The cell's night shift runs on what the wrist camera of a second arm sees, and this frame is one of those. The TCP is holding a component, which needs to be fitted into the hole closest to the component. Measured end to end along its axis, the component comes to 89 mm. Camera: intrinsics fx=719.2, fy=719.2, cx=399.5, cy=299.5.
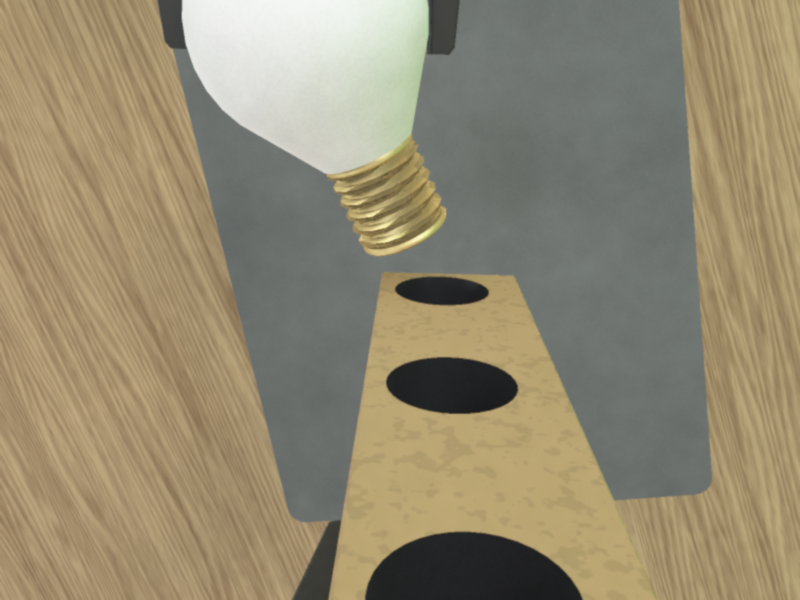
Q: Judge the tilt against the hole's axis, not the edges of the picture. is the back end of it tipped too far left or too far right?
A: left
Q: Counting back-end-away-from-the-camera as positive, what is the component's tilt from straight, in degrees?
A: -10.9 degrees
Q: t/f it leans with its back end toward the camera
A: true
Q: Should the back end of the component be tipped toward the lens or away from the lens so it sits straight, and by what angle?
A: Away from the lens, 10.9°
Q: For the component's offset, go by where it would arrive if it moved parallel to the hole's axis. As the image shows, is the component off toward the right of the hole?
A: No
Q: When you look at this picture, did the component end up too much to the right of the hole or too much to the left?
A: left
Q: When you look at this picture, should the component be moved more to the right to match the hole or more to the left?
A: right
